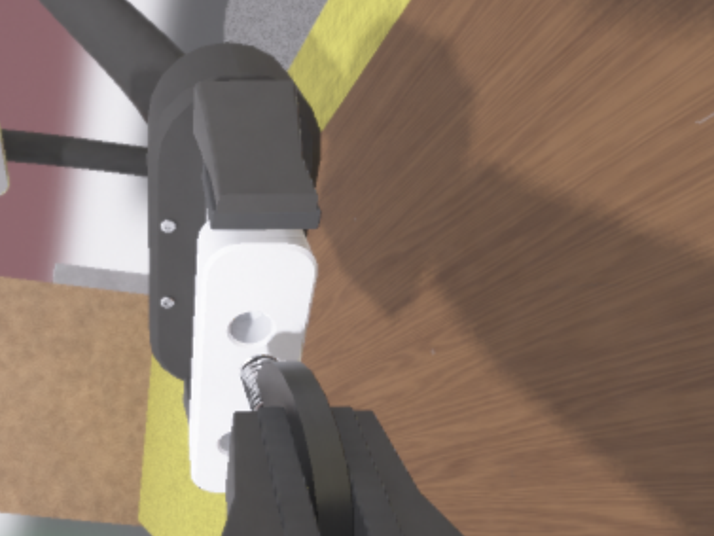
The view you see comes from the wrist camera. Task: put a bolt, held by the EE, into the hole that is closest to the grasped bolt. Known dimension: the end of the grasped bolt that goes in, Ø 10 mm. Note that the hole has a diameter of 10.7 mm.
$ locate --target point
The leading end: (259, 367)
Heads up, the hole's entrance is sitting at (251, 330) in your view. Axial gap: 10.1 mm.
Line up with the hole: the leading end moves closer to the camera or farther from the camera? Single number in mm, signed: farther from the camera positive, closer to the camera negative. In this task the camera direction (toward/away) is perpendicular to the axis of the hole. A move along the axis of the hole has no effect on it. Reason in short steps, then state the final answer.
Leading end at (259, 367), hole at (251, 330)
Gap along the axis ≈ 10.1 mm
Pushed straight in, it lands at (252, 339)
Its miss has a component of 8.8 px farther from the camera
Scale that way ≈ 2.95 px/mm
Offset = 8.8 / 2.95 = 3.0 mm
Final answer: -3.0
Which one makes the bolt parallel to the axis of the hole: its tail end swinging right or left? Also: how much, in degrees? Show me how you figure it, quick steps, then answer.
Leading end at (259, 367)
10 mm back along its center line: (270, 399)
If it were straight, that would be at (266, 400)
The difference has a component of 4.1 px right
At about 4.53 px/mm, that's 4.1 / 4.53 = 0.9 mm
Its tail end leans asin(0.9 / 10) = 5° that way, so its leading end points left
Final answer: 5° left
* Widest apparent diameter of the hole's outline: 43 px
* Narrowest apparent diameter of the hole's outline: 32 px
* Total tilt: 5°
